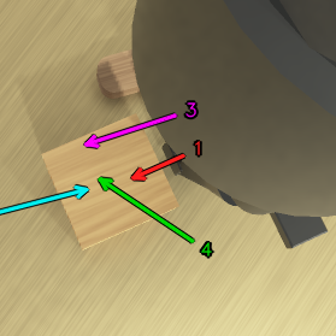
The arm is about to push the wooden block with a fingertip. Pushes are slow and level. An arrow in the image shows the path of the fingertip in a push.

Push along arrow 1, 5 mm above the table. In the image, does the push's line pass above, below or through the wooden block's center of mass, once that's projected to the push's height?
Through it

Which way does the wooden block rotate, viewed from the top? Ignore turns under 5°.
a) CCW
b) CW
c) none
c
